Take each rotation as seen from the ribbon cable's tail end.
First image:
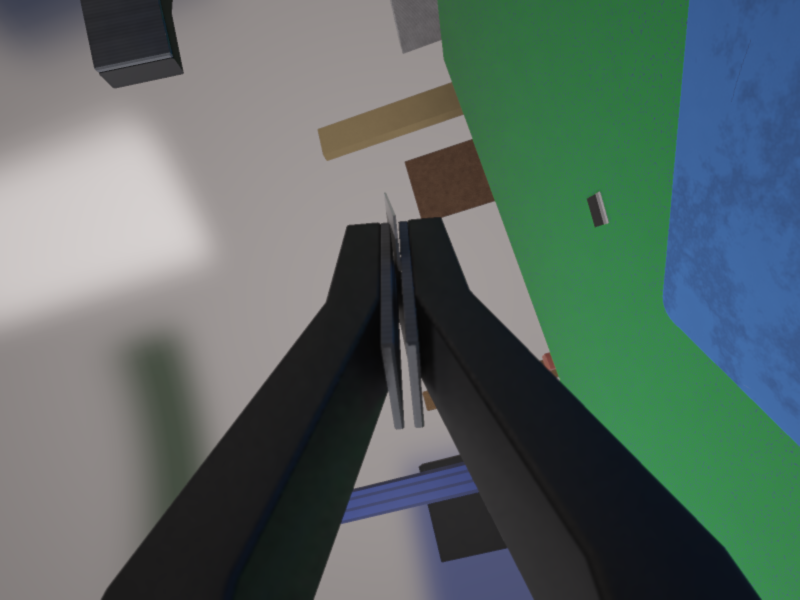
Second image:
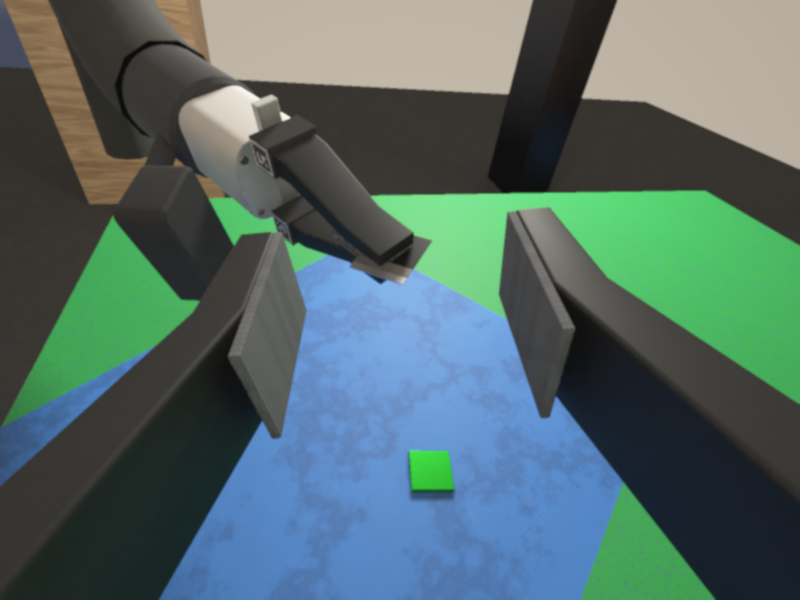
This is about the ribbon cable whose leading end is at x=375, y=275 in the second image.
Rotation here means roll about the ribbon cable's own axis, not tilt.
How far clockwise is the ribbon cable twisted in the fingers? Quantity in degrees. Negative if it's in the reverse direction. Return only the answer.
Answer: 5
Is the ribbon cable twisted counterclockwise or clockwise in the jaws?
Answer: Clockwise
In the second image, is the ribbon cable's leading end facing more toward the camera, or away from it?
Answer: Toward
